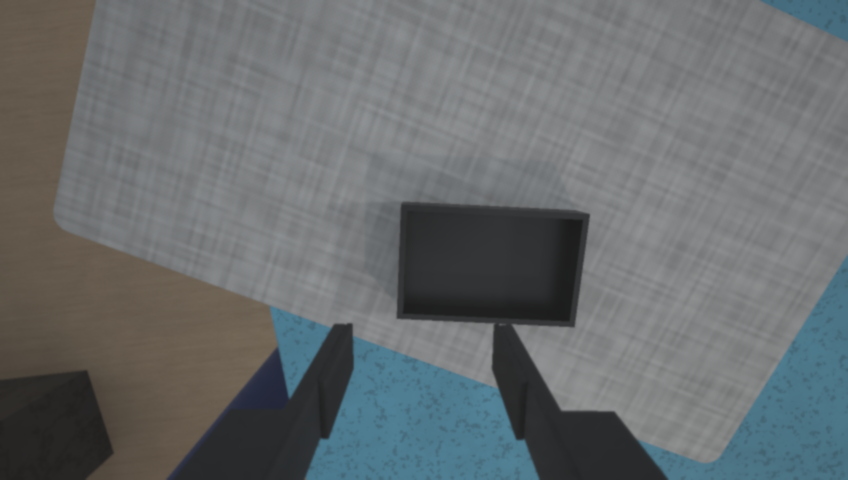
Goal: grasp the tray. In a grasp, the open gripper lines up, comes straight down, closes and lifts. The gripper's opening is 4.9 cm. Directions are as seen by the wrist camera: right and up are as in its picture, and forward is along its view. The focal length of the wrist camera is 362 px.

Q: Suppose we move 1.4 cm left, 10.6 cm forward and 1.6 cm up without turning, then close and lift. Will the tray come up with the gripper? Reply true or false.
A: false

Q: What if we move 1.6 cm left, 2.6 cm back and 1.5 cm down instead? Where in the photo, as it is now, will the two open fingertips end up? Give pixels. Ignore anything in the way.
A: (280, 427) and (454, 428)

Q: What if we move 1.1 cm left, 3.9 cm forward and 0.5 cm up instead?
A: (347, 310) and (453, 310)
